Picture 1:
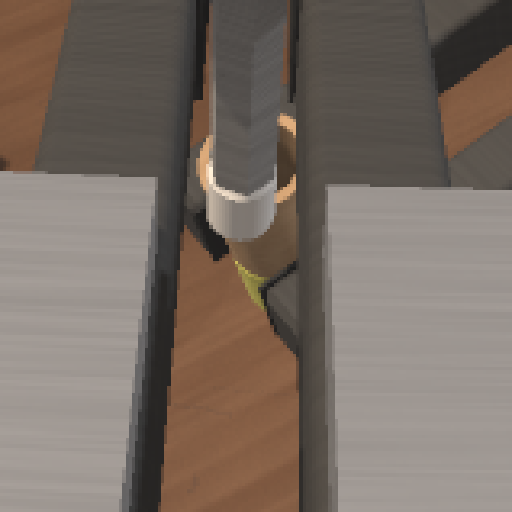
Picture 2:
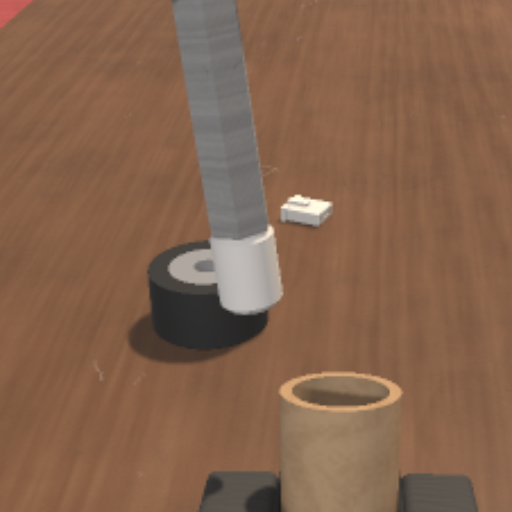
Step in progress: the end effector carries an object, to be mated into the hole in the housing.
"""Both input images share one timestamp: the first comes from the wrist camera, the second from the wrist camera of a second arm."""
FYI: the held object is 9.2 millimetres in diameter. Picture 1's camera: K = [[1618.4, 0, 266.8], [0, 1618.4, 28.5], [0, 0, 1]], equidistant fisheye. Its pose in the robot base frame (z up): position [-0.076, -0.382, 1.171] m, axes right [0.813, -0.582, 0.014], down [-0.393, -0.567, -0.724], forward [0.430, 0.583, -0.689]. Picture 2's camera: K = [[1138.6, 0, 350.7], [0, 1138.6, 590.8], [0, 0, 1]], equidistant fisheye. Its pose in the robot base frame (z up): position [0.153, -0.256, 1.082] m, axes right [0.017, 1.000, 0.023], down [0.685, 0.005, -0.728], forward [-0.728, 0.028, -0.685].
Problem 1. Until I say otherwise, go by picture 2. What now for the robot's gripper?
Tilt the object's tail end 7° right and 11° away from the camera, pivoting on its leading end. Shift the object 0.013 m right and 0.010 m towards the camera. Then guide it straight in.
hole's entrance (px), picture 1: [254, 159]
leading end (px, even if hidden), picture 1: [240, 215]
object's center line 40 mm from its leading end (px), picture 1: [247, 34]
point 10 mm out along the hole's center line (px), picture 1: [240, 121]
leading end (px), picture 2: [252, 303]
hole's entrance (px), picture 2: [340, 390]
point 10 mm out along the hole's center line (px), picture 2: [341, 322]
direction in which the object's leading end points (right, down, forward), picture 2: [0.10, 0.77, 0.63]
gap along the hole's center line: 0.010 m
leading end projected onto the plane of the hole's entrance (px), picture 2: [253, 370]
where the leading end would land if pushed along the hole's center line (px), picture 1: [255, 252]
